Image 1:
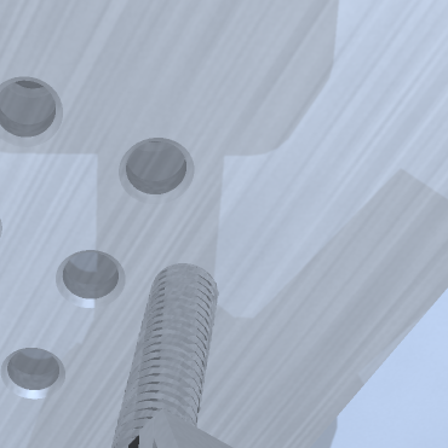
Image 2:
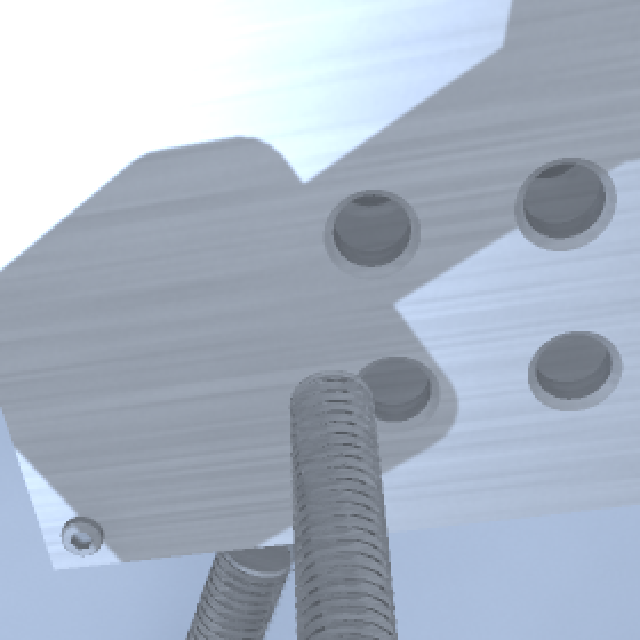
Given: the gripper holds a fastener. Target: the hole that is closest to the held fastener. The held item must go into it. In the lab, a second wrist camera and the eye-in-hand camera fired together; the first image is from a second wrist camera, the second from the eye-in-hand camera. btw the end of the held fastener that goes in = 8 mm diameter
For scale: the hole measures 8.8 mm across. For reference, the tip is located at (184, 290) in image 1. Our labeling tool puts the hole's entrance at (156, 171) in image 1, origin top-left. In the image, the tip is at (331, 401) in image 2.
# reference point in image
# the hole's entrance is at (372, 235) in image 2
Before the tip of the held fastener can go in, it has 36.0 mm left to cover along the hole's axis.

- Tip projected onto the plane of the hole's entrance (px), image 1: (174, 150)
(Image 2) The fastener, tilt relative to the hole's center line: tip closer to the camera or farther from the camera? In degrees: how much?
8° closer
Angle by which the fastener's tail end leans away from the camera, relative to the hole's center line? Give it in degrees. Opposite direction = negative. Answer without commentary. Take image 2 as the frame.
8
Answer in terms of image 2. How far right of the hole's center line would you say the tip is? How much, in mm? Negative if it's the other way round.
-4.1
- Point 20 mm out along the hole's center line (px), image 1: (159, 243)
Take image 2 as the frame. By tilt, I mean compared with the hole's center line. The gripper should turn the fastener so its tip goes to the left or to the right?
So the tip goes to the right.
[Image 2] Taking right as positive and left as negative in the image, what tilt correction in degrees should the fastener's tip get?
3°
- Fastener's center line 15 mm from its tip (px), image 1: (170, 361)
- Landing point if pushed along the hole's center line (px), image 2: (335, 235)
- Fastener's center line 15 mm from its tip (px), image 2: (338, 512)
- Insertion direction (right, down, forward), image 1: [0.10, -0.60, 0.79]
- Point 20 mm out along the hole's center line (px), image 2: (373, 319)
